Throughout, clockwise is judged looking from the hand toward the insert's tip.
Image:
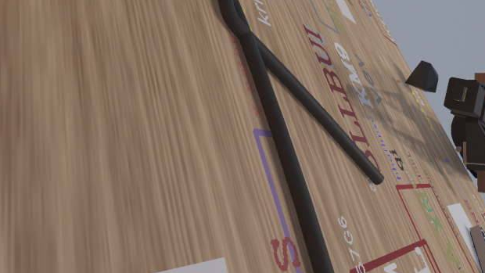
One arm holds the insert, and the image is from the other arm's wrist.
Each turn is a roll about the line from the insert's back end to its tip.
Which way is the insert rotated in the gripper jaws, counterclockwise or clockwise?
counterclockwise
